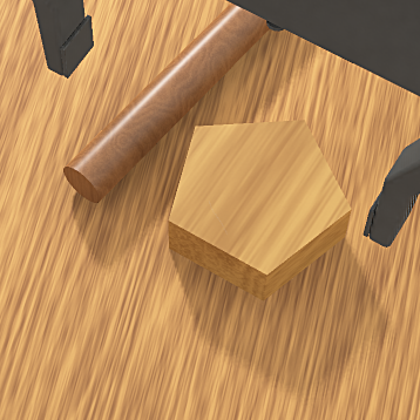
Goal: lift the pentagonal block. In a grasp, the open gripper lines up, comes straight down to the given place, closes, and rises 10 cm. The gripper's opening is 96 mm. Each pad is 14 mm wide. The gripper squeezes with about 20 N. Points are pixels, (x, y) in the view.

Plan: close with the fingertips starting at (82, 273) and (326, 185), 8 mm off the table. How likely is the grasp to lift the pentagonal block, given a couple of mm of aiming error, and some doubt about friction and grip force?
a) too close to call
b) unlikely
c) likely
a
